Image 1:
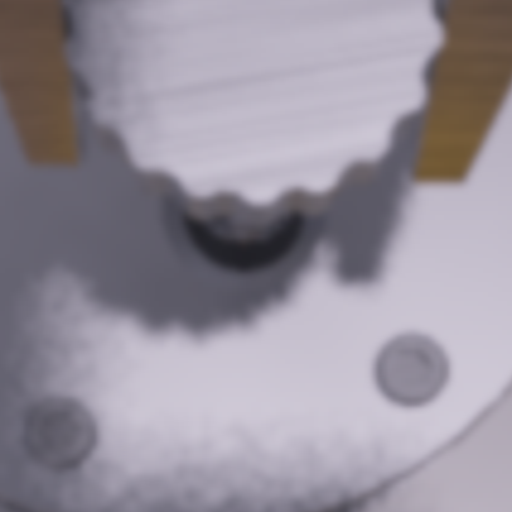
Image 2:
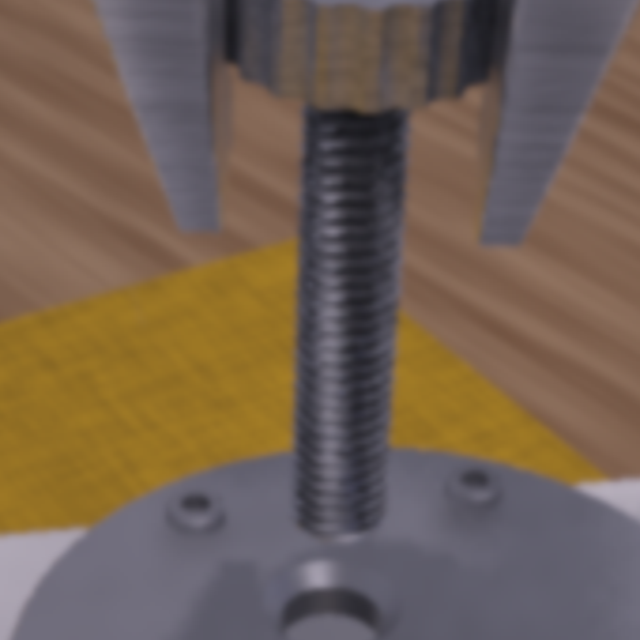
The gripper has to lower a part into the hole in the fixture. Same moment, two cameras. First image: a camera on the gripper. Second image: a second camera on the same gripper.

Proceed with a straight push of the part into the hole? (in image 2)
Yes. It's lined up and straight, so guide it straight in.
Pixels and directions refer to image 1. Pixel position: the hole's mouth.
(244,208)
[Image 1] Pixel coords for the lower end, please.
(244,185)
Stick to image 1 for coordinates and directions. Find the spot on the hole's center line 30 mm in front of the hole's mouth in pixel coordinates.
(247,141)
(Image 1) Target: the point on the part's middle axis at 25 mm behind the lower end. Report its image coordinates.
(247,125)
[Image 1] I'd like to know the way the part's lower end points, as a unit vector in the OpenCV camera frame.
[-0.01, -0.02, 1.00]
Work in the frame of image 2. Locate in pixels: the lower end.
(337,516)
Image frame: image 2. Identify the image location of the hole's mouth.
(332,604)
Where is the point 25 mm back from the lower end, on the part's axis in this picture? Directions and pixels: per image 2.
(347,304)
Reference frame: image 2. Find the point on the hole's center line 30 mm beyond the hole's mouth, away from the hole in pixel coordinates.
(343,365)
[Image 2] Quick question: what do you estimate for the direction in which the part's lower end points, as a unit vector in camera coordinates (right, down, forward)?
[-0.04, 0.76, 0.65]
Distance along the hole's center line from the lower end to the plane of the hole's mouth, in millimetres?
11.7 mm
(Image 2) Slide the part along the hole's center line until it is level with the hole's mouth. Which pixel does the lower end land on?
(333,604)
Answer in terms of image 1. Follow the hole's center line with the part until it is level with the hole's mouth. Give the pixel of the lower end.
(243,208)
